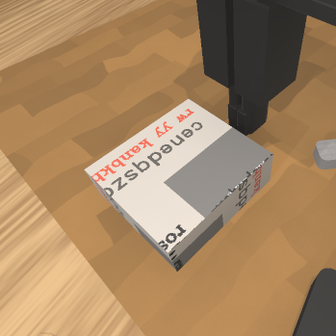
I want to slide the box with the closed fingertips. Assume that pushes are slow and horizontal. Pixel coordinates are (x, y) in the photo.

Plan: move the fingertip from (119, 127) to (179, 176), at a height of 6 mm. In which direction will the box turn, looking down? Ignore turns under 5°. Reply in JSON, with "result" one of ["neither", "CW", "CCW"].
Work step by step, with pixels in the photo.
In the photo, it goes mostly right.
The center of mass is at (183, 175). Projected to the push's height, it's at (185, 181).
The push's line passes through the center of mass.
Pushing right, through the center of mass, slides it with almost no turn.
Answer: {"result": "neither"}
